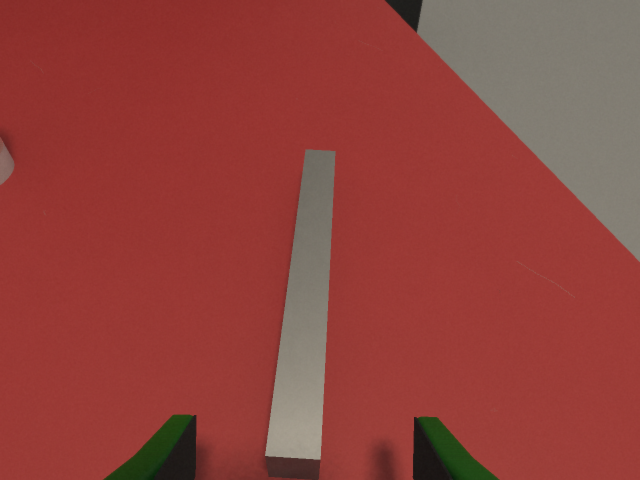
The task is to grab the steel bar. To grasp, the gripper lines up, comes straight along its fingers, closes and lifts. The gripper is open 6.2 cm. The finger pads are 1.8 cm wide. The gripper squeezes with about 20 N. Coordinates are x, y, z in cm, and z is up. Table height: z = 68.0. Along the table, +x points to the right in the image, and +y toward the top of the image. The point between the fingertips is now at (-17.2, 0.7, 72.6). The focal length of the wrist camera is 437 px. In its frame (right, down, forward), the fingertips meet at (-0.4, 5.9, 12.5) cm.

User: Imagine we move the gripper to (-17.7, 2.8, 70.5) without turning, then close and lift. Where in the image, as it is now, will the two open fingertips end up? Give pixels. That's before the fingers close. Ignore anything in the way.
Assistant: (202, 406) and (379, 407)

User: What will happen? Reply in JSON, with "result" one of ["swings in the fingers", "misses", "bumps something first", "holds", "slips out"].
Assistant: {"result": "swings in the fingers"}

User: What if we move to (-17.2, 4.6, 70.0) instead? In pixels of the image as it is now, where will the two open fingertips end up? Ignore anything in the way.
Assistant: (227, 364) and (386, 366)

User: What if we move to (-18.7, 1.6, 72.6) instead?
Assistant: (148, 415) and (357, 416)

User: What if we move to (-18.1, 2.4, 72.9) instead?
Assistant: (173, 385) and (376, 387)

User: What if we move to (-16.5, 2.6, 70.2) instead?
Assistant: (235, 414) and (410, 415)

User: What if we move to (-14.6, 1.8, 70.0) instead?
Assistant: (290, 439) and (468, 441)

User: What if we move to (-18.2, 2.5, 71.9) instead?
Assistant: (178, 394) and (369, 396)

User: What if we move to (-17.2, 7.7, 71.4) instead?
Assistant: (234, 280) and (383, 283)

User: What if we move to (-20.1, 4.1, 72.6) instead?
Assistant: (128, 340) and (312, 342)
